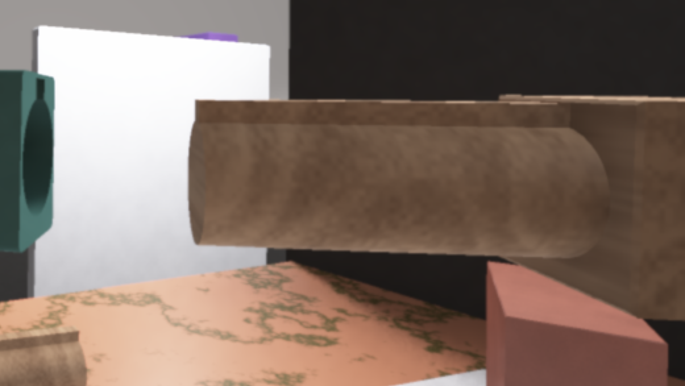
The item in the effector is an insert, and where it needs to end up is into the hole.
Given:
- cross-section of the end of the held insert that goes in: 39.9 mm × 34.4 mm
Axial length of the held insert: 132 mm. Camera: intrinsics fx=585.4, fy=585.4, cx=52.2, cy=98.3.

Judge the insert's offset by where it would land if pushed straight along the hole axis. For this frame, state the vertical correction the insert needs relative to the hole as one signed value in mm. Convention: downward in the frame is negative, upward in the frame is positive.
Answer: +5 mm
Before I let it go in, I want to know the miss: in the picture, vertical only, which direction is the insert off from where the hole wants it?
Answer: Down
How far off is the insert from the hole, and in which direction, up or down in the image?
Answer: 5 mm down
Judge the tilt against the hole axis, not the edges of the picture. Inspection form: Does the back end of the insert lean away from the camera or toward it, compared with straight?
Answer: The back end leans 7.9° away from the camera.
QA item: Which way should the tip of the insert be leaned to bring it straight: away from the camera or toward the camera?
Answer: The tip should be leaned 7.9° away from the camera.
